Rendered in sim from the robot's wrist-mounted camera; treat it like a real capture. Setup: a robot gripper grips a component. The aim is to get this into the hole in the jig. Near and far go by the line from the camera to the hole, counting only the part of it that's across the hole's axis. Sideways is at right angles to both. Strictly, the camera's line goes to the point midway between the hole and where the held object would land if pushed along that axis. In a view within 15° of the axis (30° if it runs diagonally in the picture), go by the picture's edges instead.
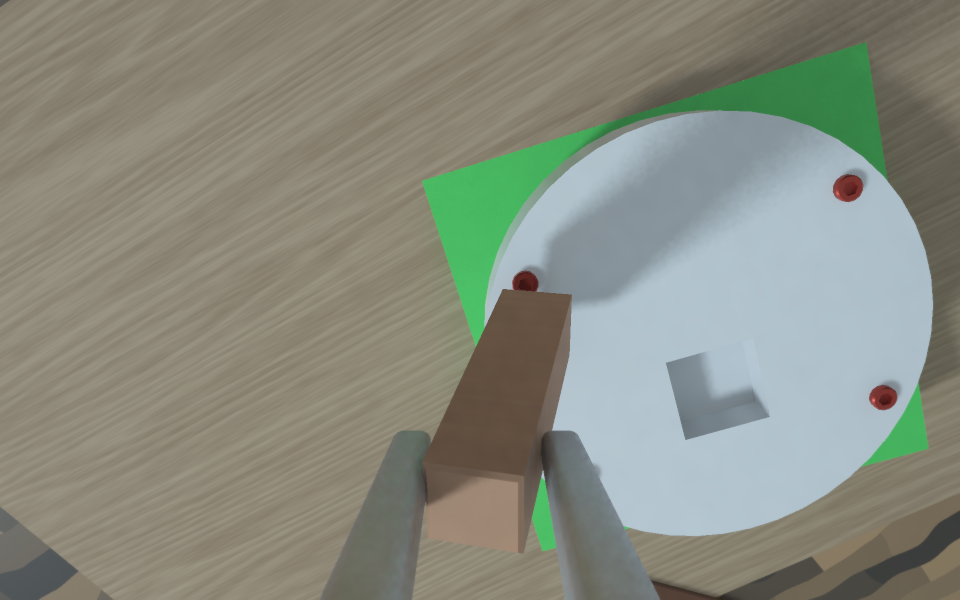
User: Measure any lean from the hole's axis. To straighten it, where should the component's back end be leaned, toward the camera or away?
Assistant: It should be leaned toward the camera.
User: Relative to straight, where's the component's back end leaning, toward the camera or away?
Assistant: It's leaning away from the camera.
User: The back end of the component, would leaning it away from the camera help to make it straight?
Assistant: No
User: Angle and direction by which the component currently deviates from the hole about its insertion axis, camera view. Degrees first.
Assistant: 17° clockwise
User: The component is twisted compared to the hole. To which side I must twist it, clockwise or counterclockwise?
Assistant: Counterclockwise
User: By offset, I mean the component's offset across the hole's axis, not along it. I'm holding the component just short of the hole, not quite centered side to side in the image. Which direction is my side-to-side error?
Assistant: Leftward.
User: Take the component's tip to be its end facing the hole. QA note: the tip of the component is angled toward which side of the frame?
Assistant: Right
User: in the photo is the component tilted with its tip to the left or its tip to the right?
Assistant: right
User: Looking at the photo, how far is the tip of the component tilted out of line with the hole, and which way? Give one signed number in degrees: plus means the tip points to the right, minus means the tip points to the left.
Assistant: 18°
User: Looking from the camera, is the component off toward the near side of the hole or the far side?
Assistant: Near side
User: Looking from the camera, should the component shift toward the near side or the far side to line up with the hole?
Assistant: Far side
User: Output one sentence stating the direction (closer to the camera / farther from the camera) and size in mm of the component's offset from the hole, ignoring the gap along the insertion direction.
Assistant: The component is 45.1 mm closer to the camera.
